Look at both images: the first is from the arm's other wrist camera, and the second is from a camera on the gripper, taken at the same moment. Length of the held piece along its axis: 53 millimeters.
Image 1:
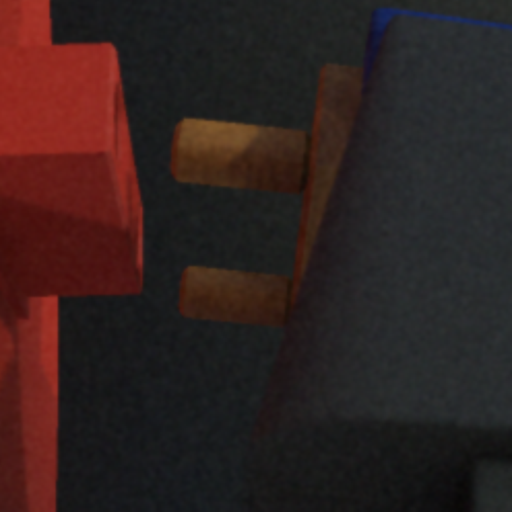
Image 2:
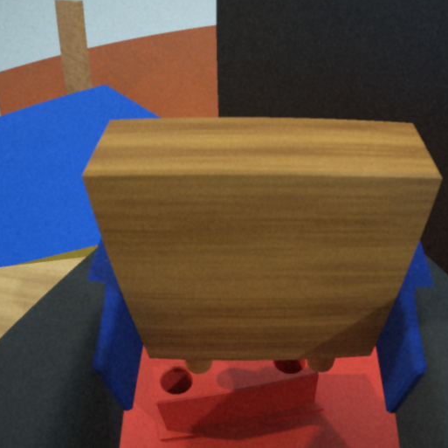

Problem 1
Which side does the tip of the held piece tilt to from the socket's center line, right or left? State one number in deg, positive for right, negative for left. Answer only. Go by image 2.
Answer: 0
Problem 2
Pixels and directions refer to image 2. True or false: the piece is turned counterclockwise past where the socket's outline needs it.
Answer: False
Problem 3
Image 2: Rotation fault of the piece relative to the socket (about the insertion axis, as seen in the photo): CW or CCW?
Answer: CW
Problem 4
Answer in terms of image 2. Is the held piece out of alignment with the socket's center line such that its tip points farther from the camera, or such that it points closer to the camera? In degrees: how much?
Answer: 9° farther
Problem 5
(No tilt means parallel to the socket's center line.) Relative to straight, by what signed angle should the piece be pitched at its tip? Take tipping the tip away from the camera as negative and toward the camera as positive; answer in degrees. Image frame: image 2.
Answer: +9°
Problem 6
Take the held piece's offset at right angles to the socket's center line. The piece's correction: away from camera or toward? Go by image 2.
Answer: Away from the camera.
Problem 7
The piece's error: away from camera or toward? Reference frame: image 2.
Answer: Toward the camera.
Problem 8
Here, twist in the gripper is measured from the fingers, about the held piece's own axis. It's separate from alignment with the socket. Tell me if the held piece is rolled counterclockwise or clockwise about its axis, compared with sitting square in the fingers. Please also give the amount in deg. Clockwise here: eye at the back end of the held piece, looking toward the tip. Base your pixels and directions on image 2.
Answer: 1° counterclockwise
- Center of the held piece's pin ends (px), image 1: (178, 227)
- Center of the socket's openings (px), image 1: (129, 186)
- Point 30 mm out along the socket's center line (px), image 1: (439, 180)
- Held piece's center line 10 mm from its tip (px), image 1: (278, 237)
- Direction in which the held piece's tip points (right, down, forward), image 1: [-0.98, -0.10, -0.15]
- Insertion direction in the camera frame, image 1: [-0.98, 0.03, -0.22]
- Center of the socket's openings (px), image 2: (234, 371)
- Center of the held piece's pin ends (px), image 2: (259, 363)
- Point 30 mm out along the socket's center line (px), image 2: (224, 267)
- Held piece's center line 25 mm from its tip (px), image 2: (260, 291)
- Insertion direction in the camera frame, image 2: [-0.04, 0.83, 0.56]
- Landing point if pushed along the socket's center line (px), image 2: (259, 375)
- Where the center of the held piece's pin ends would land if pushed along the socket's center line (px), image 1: (133, 228)
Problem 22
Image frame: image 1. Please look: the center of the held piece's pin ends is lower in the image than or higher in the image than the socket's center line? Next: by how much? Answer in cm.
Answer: 0.41 cm lower
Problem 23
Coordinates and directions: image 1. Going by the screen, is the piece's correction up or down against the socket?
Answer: The correction is up on the screen.
